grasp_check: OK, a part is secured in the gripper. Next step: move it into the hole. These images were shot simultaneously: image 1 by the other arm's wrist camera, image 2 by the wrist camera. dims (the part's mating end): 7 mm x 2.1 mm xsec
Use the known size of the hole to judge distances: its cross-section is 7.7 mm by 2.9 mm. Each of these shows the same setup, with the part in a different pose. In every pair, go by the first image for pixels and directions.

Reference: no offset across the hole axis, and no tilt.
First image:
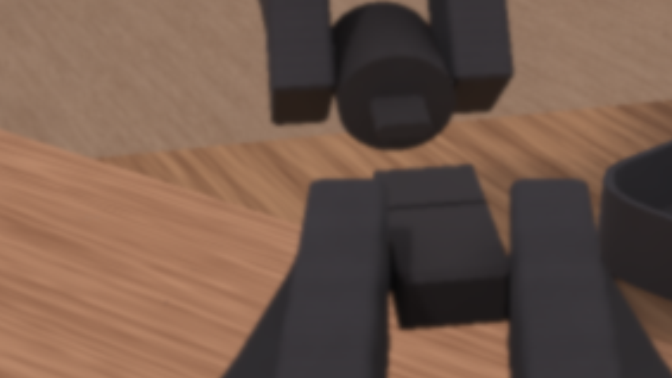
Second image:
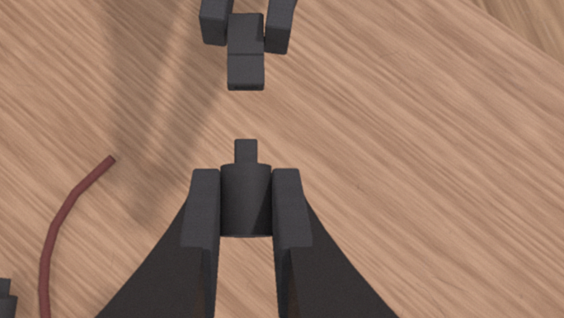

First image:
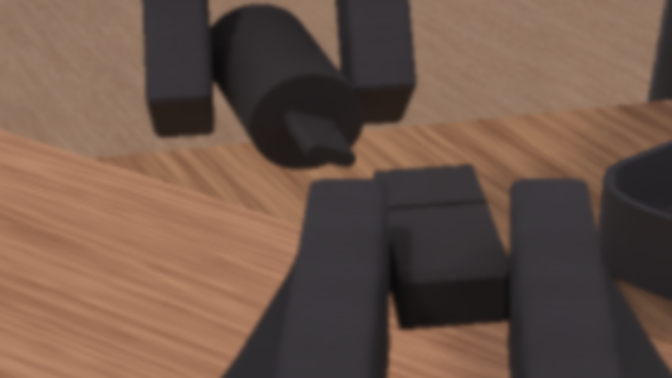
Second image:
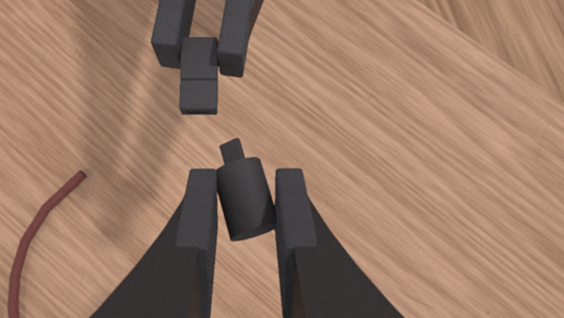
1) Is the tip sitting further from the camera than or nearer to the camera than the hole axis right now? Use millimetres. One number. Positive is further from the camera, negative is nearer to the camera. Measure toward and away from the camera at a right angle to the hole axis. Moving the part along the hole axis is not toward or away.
-2

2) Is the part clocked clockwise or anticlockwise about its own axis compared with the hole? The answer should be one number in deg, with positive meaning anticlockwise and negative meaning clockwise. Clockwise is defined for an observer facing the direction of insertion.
+26
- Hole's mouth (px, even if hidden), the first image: [423, 191]

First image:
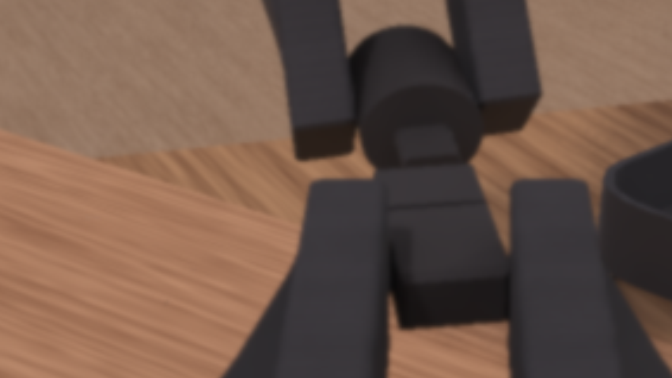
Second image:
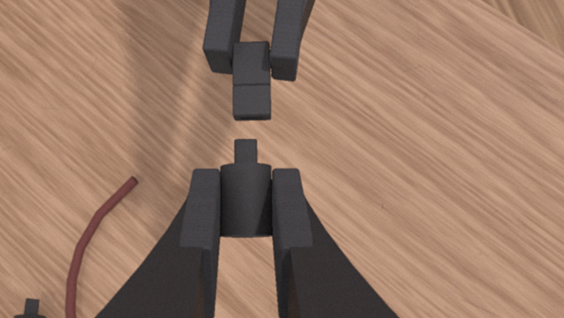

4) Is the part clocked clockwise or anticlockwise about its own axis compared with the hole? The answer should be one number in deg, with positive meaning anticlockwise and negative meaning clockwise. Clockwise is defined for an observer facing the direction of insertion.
-2
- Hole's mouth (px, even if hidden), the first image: [423, 191]
